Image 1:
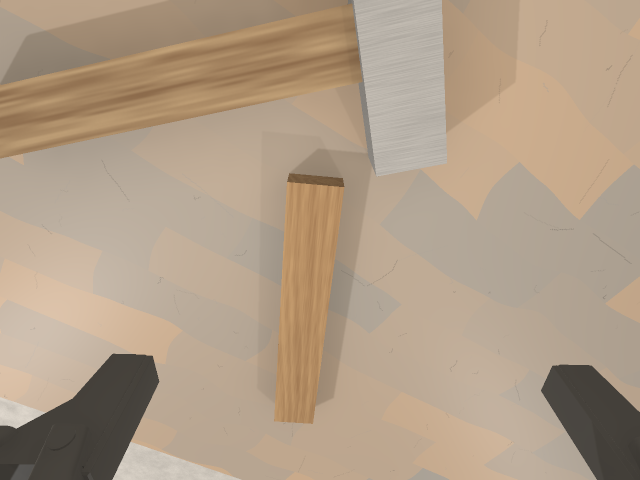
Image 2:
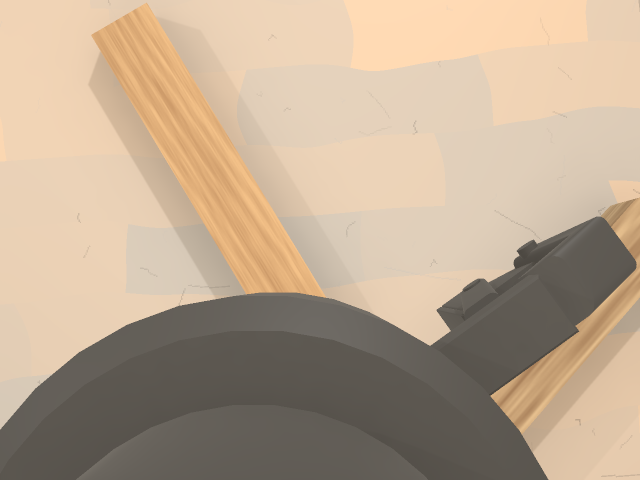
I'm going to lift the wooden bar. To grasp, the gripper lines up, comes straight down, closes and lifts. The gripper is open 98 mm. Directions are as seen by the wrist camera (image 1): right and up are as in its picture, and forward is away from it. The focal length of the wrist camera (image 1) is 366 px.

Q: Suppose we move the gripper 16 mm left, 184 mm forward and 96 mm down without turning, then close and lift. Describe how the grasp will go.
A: It's held firmly, and lifts cleanly.

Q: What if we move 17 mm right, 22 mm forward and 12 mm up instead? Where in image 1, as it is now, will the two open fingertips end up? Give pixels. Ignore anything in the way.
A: [243, 304] and [557, 312]

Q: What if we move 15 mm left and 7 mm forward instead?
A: [112, 359] and [474, 367]

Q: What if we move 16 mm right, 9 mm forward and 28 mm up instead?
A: [228, 256] and [582, 266]

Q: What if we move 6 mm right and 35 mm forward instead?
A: [218, 332] and [500, 339]

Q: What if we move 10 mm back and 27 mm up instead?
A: [135, 262] and [574, 274]

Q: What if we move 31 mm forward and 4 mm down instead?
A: [197, 347] and [489, 354]
